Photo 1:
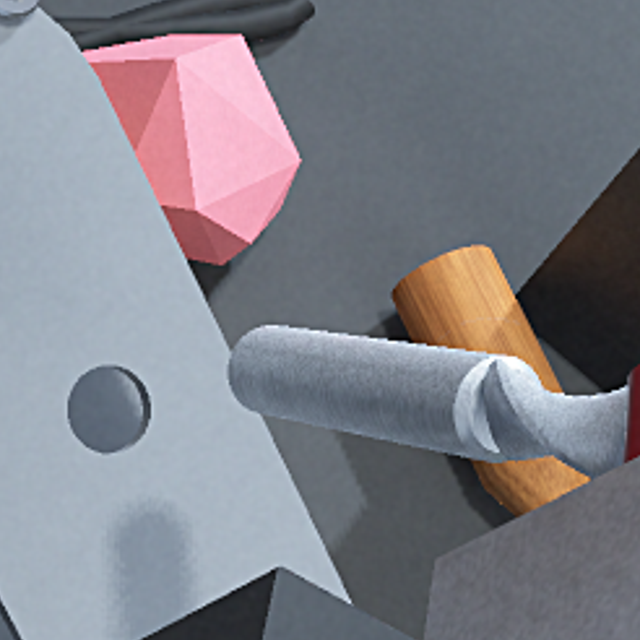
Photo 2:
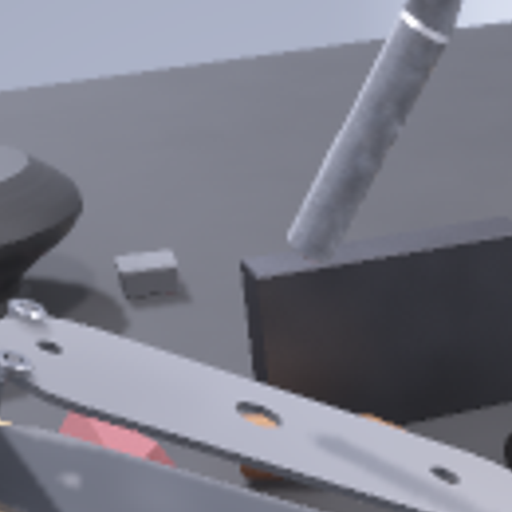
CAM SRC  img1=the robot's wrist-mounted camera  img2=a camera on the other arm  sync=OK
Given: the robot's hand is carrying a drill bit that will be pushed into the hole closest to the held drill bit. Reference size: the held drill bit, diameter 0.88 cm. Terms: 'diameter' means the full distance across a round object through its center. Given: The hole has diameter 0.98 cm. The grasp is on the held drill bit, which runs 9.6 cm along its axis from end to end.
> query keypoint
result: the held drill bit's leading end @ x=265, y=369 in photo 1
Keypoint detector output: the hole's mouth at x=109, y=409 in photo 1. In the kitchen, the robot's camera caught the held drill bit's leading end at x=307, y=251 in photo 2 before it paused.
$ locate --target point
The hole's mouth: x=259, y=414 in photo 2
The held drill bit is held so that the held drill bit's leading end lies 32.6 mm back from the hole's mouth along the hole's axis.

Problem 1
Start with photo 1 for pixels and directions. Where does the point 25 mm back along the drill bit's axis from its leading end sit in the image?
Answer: x=394, y=391
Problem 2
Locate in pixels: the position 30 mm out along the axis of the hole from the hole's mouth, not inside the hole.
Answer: x=257, y=393
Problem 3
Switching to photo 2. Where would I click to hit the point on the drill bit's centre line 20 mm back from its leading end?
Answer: x=359, y=151
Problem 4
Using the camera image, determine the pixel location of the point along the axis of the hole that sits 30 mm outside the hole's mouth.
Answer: x=314, y=270
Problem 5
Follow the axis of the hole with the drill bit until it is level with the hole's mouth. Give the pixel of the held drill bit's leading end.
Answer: x=247, y=410
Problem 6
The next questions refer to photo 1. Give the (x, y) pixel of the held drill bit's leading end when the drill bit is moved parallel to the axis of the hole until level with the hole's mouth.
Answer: x=104, y=388
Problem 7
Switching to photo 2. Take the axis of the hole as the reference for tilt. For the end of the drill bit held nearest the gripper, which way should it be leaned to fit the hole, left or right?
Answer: left
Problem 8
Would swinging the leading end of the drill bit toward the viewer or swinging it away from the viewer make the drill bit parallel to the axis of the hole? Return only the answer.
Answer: toward
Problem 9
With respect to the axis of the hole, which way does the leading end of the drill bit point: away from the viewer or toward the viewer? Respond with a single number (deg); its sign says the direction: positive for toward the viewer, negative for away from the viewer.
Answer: -7.6
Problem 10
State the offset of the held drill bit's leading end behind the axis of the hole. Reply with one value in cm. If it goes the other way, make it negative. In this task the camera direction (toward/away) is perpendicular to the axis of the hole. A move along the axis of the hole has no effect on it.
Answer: 0.01
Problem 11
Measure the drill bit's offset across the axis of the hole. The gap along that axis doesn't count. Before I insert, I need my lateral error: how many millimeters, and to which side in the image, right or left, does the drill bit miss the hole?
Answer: 2.4 mm, left
